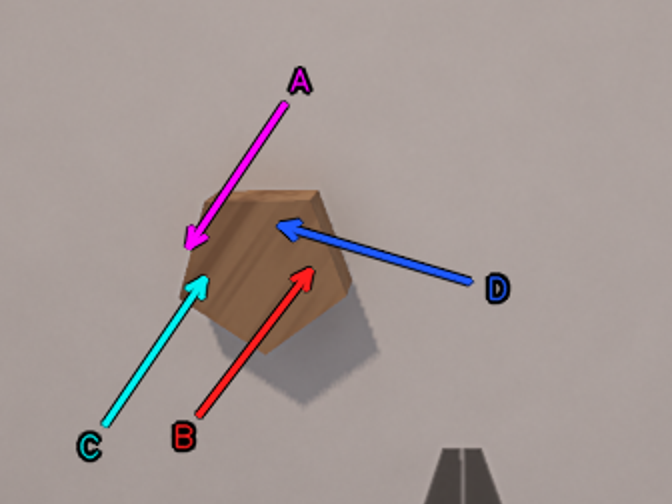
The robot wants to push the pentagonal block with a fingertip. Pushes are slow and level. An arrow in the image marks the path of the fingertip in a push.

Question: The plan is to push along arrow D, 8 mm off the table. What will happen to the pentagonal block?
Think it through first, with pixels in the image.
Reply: The push goes from (469, 281) to (281, 225).
In the image, it goes mostly left.
The center of mass is at (266, 263).
The push's line passes above the center of mass.
Pushing left, above the center of mass, turns it counterclockwise.
Answer: It slides, and turns counterclockwise by about 20° (seen from above).
